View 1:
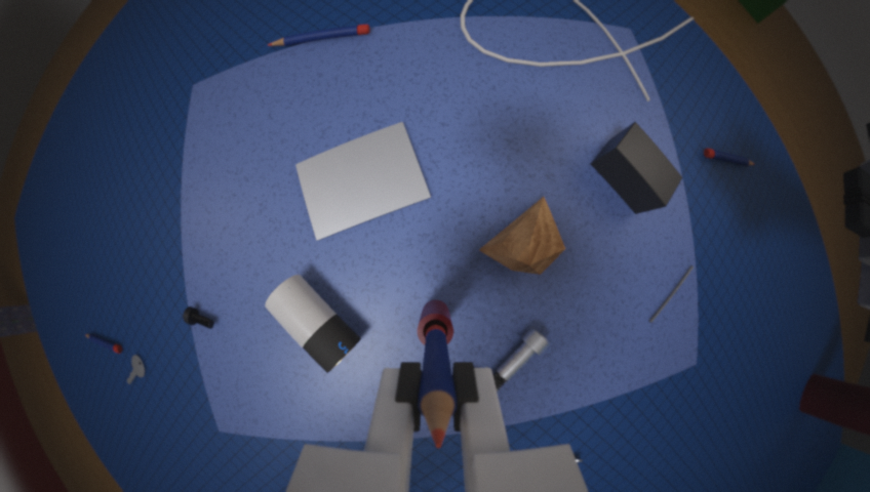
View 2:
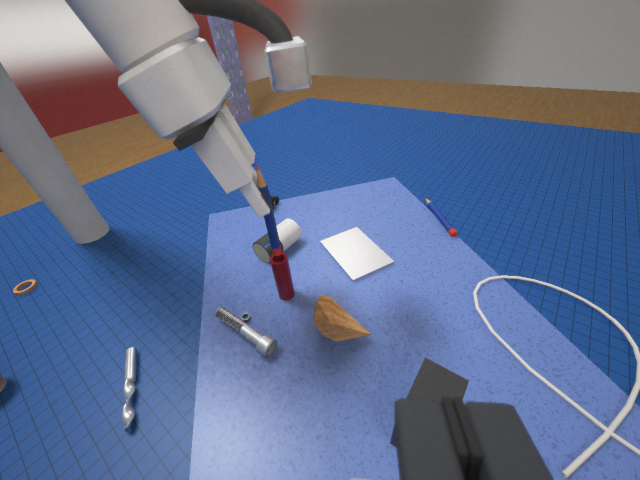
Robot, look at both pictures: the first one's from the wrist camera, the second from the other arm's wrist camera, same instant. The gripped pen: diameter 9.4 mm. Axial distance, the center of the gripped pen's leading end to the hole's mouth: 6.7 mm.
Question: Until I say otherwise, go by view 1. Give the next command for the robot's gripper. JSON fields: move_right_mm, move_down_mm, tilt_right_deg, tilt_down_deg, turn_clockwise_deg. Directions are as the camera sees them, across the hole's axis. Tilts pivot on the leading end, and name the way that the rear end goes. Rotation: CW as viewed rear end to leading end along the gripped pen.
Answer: {"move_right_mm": -0.2, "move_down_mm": 0.2, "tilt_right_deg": 0, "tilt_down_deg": 0, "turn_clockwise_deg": 0}
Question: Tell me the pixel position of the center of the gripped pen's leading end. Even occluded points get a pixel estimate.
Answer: (435, 334)
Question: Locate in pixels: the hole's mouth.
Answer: (435, 331)
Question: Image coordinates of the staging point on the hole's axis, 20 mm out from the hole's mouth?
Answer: (435, 341)
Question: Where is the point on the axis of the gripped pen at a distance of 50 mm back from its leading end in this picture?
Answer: (436, 368)
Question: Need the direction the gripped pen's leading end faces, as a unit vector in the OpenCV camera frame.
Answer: [-0.01, 0.04, 1.00]
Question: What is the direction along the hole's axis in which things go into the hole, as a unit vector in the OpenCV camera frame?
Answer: [0.00, 0.04, 1.00]
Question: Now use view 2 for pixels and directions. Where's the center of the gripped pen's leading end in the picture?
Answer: (277, 253)
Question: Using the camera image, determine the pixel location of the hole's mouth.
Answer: (278, 258)
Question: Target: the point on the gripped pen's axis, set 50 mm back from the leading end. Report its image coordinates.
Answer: (268, 212)
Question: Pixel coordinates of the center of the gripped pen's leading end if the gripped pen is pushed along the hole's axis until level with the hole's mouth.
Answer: (278, 258)
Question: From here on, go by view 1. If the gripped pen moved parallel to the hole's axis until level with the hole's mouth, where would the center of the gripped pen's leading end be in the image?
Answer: (435, 331)
